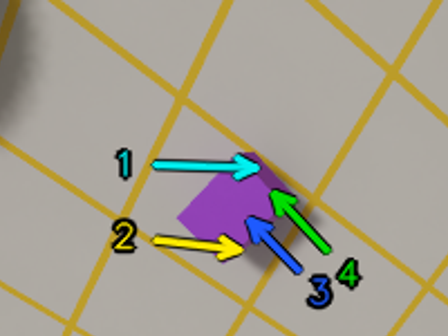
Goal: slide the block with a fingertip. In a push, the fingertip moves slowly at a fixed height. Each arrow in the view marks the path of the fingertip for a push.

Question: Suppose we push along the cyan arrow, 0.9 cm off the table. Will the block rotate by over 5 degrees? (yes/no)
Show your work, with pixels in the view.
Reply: The push goes from (155, 164) to (254, 168).
In the view, it goes mostly right.
The center of mass is at (238, 207).
The push's line passes above the center of mass.
Pushing right, above the center of mass, turns it clockwise.
Answer: yes
